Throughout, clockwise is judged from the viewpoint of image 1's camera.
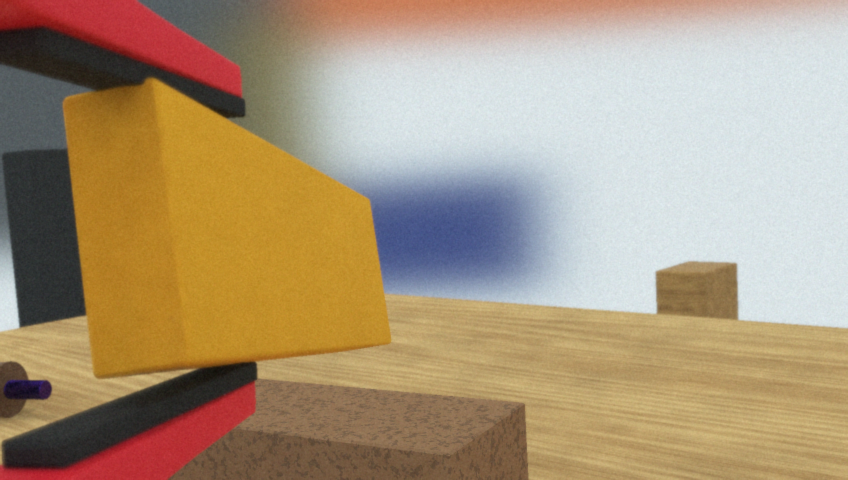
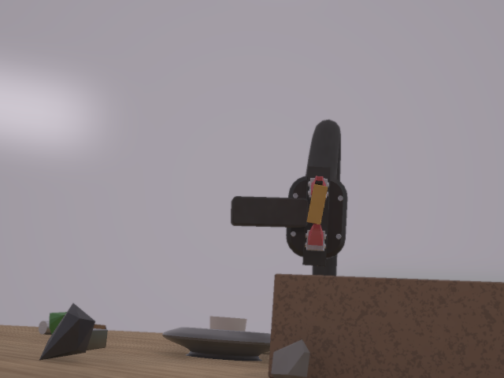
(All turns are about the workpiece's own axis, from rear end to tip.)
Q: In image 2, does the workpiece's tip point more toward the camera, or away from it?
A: toward

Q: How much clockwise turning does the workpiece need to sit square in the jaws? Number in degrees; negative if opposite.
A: 7.9
